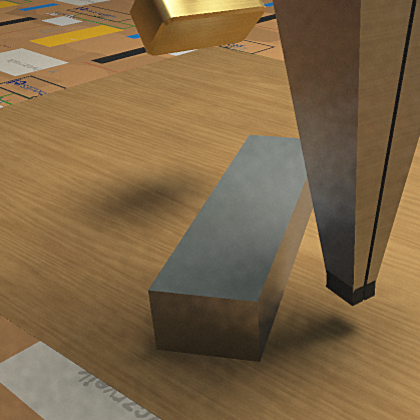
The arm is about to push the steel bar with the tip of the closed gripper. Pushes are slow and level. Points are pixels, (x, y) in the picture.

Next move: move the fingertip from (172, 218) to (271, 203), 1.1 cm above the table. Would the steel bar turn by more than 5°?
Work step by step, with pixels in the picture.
In the picture, it goes mostly right.
The center of mass is at (253, 226).
The push's line passes above the center of mass.
Pushing right, above the center of mass, turns it clockwise.
Answer: Yes
